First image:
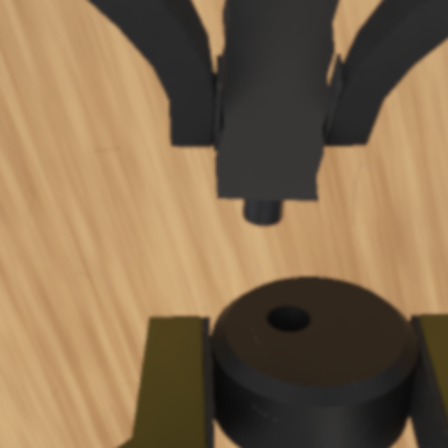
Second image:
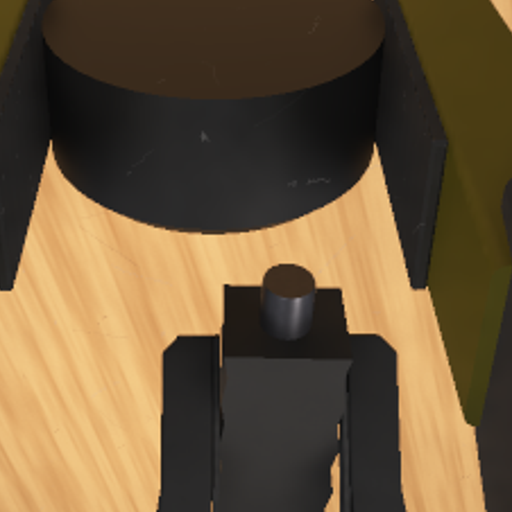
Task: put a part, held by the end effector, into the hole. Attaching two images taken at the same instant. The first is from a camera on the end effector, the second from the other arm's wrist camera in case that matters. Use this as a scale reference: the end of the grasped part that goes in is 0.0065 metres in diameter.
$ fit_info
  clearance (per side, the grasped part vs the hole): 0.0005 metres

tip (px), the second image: [289, 280]
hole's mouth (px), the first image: [288, 318]
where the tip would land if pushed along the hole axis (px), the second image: [296, 138]
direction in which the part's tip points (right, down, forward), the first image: [-0.04, 0.81, 0.59]
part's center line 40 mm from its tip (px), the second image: [267, 499]

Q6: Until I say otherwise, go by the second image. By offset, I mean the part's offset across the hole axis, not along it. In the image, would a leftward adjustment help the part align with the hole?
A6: Yes

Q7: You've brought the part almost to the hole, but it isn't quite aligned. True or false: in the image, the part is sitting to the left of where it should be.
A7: False
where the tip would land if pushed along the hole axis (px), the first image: [258, 319]
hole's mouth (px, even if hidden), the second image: [251, 136]
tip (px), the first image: [262, 216]
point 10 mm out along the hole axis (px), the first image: [291, 269]

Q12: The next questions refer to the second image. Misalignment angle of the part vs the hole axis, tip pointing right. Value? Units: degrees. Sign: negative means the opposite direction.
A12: 2

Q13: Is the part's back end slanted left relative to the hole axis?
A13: yes
